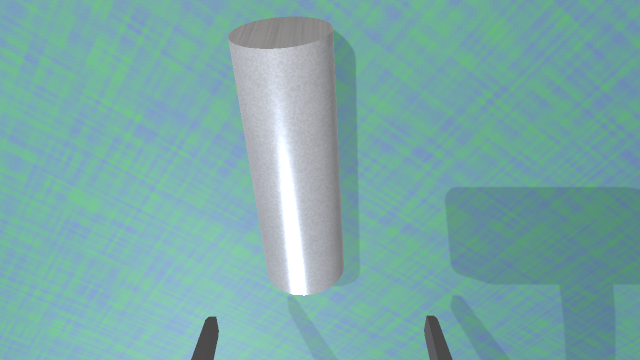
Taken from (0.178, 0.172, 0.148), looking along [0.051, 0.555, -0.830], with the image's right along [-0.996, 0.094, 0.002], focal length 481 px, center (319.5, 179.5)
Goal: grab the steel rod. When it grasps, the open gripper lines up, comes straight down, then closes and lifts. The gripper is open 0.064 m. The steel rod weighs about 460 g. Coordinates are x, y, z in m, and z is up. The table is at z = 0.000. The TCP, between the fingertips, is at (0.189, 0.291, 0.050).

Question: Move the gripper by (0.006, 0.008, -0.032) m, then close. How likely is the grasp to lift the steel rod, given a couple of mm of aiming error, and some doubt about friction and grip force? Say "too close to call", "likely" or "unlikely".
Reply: too close to call
